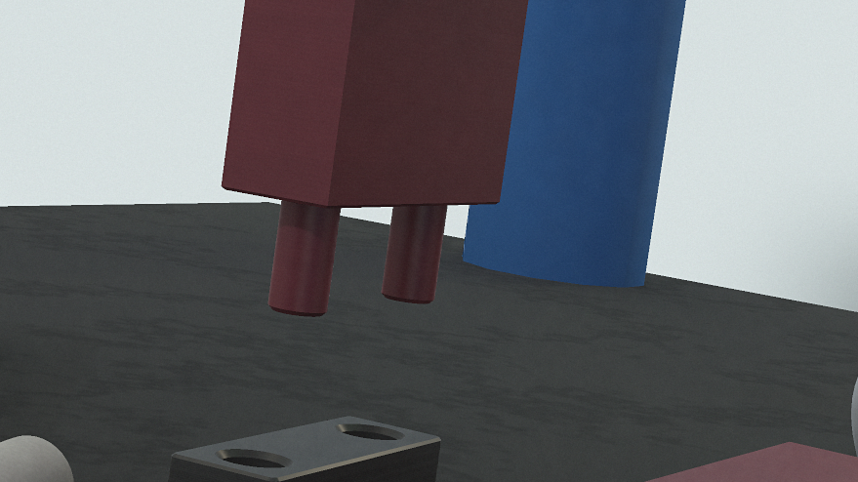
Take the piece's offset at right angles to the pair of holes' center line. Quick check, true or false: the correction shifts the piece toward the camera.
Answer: True
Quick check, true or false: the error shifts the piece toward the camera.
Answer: False
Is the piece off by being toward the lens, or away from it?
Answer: Away from the lens, 5.6 mm.
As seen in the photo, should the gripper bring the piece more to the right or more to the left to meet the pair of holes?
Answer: It should bring it more to the left.
